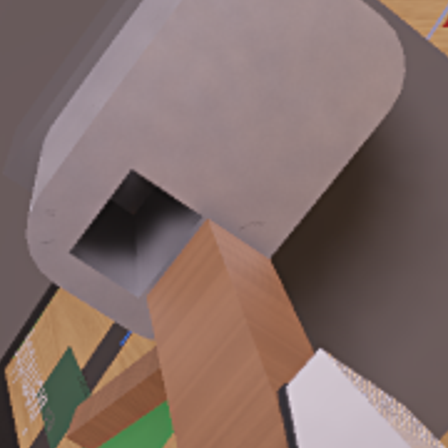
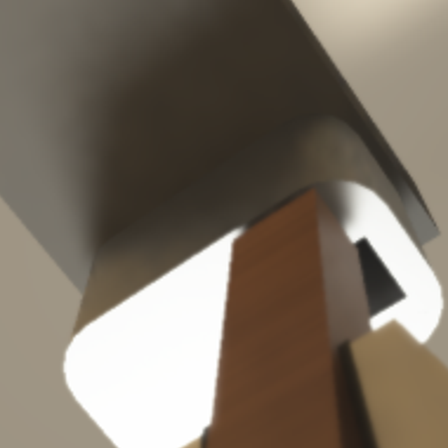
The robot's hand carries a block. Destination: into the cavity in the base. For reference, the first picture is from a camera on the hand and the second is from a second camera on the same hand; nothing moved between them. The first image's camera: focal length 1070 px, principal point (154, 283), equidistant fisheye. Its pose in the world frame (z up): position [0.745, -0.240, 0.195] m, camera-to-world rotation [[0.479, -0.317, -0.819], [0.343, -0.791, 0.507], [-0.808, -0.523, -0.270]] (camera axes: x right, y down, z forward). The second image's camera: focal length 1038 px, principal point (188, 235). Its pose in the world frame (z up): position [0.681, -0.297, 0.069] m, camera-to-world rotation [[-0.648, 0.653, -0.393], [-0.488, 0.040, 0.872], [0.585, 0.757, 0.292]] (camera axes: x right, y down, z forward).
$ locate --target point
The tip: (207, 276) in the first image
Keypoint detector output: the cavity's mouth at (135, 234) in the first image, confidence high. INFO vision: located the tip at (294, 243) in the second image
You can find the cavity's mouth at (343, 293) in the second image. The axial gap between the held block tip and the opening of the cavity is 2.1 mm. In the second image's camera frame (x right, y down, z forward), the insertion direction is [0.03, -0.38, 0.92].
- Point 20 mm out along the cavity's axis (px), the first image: (138, 281)
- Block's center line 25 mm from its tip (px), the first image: (230, 344)
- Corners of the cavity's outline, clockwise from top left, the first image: (131, 168), (202, 216), (138, 297), (68, 252)
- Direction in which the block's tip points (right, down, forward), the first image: [-0.10, -0.42, 0.90]
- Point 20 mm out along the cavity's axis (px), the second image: (355, 343)
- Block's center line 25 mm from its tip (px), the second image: (296, 298)
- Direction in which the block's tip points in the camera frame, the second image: [0.08, -0.35, 0.93]
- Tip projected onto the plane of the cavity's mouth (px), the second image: (293, 238)
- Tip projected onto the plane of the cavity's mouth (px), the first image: (206, 272)
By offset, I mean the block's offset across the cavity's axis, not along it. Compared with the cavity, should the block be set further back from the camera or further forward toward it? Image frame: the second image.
Further back
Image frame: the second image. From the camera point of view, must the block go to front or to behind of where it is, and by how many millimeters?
To behind, 12.9 mm
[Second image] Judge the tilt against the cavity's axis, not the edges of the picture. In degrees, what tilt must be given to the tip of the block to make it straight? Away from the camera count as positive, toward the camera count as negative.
-2°
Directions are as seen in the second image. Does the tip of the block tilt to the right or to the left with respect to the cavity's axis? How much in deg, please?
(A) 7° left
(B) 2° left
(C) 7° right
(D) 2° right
D
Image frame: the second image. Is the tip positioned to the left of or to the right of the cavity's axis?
Left
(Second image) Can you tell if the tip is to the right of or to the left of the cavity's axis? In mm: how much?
7.1 mm left
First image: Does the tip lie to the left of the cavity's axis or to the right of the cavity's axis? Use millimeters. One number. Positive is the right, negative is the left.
11.7
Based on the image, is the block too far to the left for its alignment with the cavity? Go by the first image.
No
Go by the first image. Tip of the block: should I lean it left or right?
Right.
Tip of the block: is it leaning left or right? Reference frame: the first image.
Left.
